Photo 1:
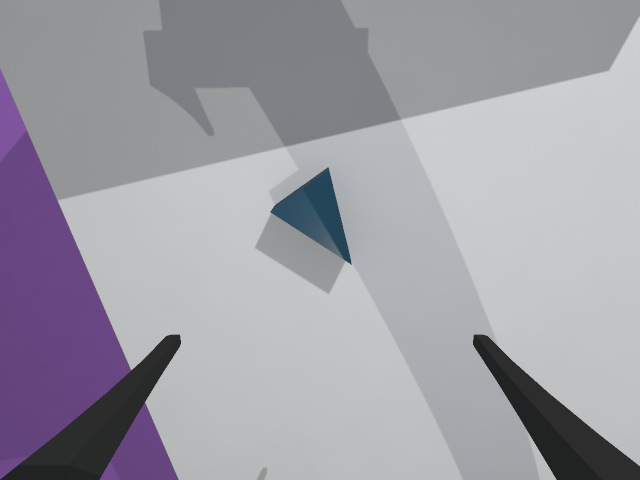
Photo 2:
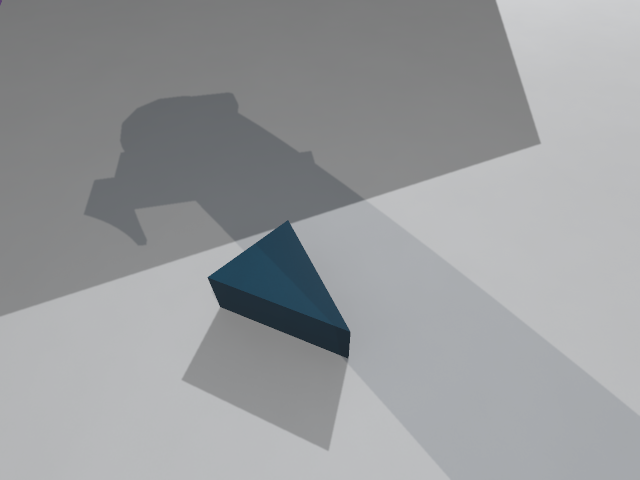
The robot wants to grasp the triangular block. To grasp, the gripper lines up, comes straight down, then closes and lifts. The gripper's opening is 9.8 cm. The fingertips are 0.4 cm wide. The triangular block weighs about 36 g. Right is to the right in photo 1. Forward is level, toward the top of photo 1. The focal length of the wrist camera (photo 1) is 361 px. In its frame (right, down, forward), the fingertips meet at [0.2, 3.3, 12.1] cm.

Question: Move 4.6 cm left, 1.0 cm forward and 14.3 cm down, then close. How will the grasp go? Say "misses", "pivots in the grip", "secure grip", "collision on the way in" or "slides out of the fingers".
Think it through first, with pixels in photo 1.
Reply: Open fingertips: [192, 216] and [329, 216]
Their height above the table: 1.8 cm
Way in: a finger hits the triangular block at [334, 216].
Answer: collision on the way in
